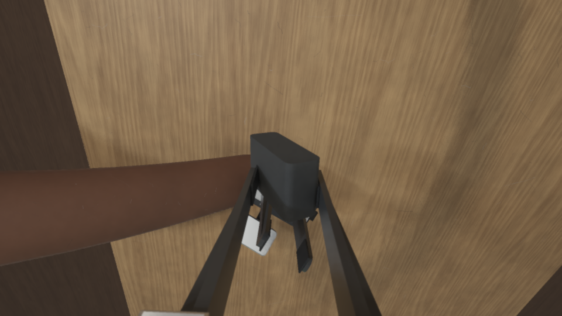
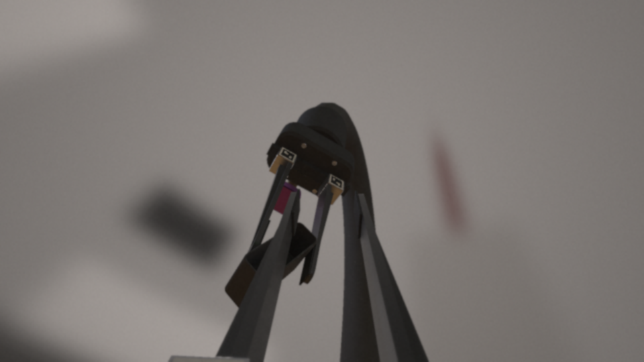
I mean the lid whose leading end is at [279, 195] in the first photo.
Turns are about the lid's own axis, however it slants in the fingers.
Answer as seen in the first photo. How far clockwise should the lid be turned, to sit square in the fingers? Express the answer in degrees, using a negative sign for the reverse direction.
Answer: 28
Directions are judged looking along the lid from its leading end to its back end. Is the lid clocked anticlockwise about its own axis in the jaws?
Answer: No
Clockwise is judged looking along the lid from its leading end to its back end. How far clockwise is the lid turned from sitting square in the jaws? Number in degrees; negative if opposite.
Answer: 28
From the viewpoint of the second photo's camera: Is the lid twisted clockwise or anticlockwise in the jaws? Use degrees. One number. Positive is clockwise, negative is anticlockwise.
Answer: 28
